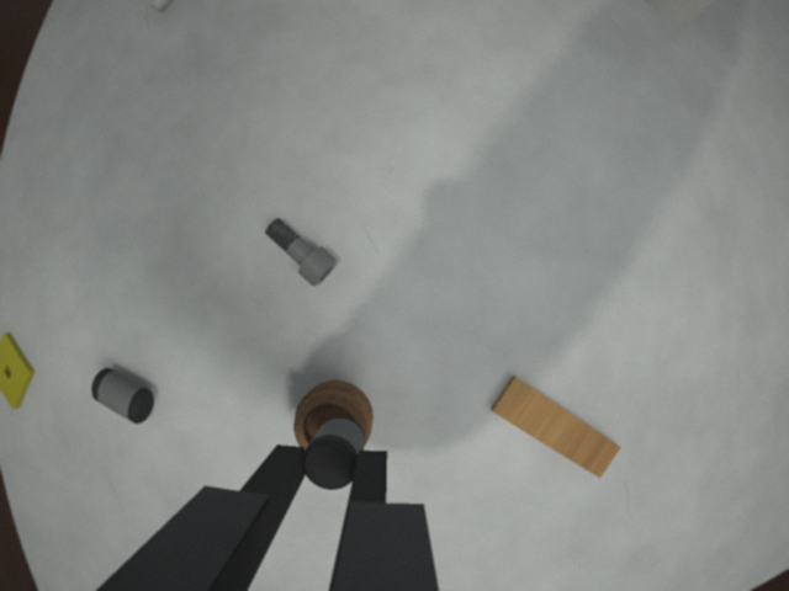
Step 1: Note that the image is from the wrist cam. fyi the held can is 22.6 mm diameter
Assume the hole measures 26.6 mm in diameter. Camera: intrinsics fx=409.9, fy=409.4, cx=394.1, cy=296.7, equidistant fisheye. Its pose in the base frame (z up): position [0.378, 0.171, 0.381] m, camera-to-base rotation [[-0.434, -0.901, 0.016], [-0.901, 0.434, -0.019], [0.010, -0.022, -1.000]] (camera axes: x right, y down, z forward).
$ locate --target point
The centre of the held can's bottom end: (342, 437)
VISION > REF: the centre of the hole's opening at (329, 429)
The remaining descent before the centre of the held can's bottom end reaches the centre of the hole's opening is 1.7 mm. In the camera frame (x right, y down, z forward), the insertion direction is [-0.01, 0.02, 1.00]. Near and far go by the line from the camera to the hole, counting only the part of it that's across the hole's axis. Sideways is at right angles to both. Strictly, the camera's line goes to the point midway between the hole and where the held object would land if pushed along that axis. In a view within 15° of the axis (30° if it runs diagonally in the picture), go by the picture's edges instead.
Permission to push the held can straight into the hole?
Not yet. Swing the held can's rear end 2.1° right, pivoting on its leading end. Move the held can 7.2 mm left. Then push it straight in.

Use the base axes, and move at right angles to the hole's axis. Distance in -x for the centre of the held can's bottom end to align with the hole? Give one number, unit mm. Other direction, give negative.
-5.8

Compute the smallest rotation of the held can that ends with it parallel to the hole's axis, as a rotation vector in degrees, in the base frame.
[3, -1, 0]

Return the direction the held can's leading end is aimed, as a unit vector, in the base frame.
[-0.01, -0.04, -1.00]

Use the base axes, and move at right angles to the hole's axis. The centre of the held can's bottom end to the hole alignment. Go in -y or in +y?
+y

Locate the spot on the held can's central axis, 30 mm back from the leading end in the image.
(331, 460)

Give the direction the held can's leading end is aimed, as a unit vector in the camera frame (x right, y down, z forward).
[0.03, 0.01, 1.00]

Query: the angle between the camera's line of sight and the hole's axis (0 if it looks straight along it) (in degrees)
19.3°

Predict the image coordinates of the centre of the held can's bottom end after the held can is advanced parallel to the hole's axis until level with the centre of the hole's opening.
(343, 436)

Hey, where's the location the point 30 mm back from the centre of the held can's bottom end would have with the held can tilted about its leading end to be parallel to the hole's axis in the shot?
(334, 460)

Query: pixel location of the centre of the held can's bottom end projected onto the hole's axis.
(329, 430)
